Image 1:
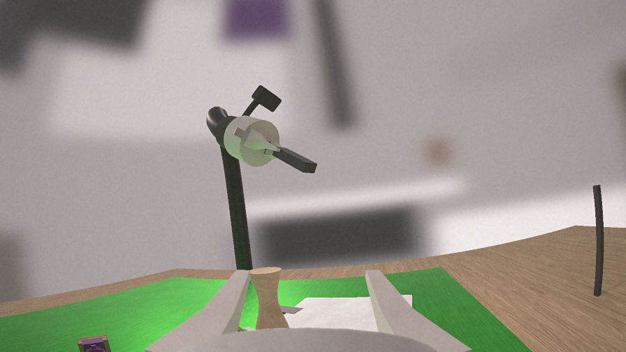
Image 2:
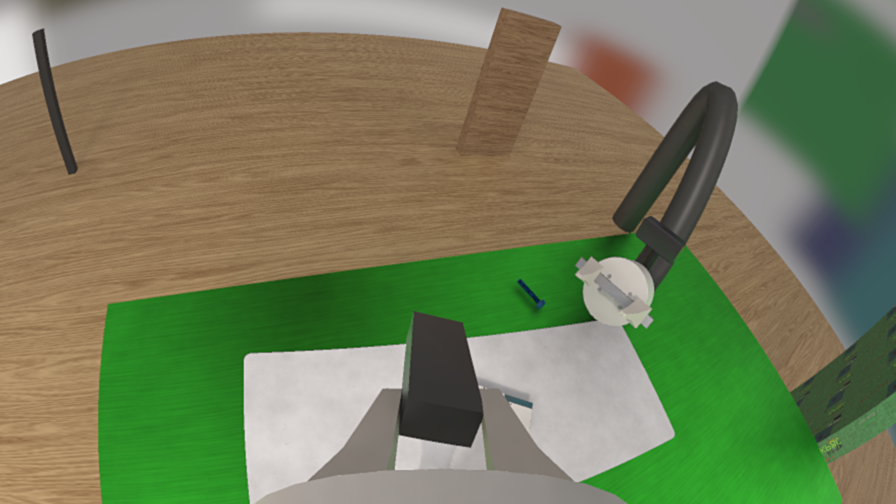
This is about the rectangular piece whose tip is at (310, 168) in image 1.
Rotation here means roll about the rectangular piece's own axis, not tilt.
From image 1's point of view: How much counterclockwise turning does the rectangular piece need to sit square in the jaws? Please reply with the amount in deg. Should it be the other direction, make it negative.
-15
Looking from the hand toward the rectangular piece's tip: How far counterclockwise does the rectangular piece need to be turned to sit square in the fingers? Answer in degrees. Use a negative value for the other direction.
15
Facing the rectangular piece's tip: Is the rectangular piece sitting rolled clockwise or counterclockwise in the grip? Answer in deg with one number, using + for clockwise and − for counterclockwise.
-15
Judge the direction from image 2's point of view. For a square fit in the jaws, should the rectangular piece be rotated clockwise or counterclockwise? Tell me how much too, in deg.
15 degrees counterclockwise
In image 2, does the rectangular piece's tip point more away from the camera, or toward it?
Away
